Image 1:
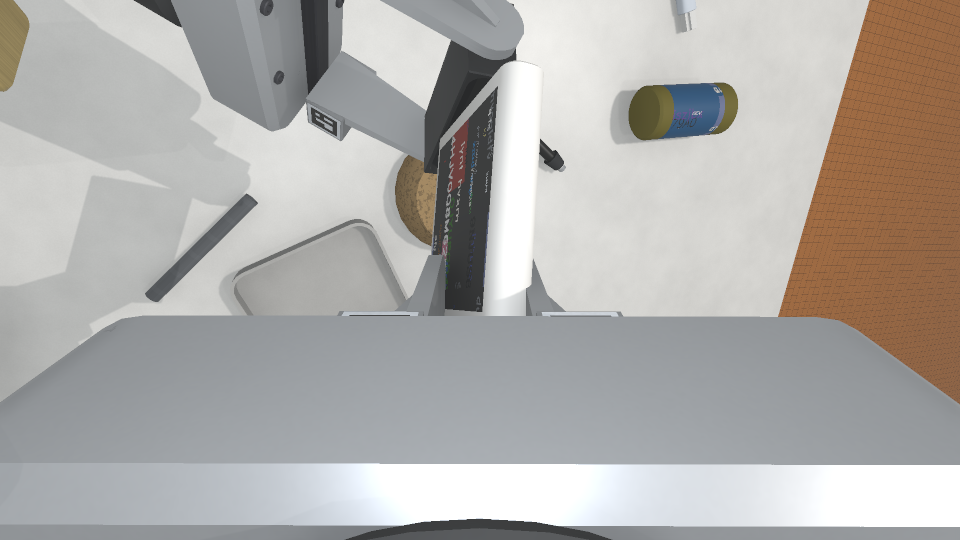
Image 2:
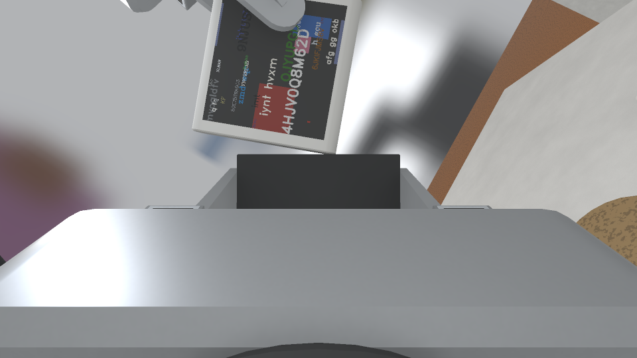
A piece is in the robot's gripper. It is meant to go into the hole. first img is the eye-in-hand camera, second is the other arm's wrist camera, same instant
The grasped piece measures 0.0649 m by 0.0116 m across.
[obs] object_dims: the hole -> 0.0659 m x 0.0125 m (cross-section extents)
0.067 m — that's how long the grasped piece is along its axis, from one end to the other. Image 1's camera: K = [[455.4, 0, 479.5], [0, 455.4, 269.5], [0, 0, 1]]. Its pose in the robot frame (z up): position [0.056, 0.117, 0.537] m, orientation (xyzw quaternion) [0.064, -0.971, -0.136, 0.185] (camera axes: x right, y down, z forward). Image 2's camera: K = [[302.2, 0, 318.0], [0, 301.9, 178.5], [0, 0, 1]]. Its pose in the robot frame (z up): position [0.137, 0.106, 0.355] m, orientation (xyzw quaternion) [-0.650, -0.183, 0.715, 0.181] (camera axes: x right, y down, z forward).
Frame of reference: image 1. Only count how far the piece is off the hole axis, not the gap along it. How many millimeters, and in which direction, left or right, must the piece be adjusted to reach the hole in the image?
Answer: 6.9 mm, left
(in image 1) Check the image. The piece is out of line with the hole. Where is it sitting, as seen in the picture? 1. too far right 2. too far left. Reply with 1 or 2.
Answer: 1
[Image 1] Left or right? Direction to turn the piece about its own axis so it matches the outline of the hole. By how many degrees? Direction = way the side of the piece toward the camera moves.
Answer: 3 degrees left
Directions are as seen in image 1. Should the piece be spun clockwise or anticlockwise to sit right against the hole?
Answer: anticlockwise
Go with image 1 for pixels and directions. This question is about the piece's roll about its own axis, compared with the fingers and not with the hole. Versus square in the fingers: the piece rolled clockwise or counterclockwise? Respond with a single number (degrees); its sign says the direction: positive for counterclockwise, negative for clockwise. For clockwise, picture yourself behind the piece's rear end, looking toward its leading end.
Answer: -21
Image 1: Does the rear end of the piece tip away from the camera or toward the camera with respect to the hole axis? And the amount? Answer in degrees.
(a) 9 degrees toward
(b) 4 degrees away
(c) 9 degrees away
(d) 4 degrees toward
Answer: c
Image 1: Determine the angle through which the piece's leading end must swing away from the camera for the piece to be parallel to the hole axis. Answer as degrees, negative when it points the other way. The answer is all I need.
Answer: 9
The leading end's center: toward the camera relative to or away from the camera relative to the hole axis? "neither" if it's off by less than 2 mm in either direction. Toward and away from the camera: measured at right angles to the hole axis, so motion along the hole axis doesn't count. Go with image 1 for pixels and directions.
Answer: Toward
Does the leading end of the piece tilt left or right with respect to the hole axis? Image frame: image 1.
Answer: Right
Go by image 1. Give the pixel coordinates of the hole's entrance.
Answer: (462, 135)
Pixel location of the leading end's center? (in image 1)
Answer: (482, 111)
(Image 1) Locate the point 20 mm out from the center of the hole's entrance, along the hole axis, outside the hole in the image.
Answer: (463, 186)
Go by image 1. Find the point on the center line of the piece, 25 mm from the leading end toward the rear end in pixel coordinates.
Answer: (477, 190)
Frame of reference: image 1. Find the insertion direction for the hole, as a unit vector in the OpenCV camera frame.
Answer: [-0.02, -0.97, 0.24]
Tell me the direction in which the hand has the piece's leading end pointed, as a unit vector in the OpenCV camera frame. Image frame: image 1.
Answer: [0.07, -0.99, 0.09]
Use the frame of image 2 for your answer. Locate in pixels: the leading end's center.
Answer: (263, 142)
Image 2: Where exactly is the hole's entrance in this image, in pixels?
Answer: (318, 155)
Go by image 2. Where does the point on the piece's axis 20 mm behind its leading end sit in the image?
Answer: (271, 98)
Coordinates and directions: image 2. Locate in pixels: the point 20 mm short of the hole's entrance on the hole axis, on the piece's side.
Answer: (318, 111)
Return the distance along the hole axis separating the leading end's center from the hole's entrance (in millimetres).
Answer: 5.7
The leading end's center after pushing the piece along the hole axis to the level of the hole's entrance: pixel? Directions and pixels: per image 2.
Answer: (263, 155)
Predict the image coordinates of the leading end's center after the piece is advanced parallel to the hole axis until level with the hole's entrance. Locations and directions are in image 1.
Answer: (482, 95)
